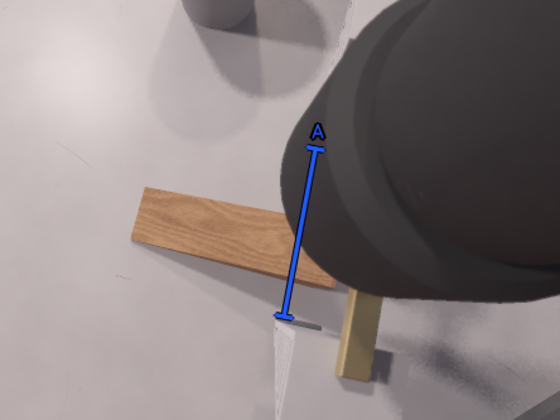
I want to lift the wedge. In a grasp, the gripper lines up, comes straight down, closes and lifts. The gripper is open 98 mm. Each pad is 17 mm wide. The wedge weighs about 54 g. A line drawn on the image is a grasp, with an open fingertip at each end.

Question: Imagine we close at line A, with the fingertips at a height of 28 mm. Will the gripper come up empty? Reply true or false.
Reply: false
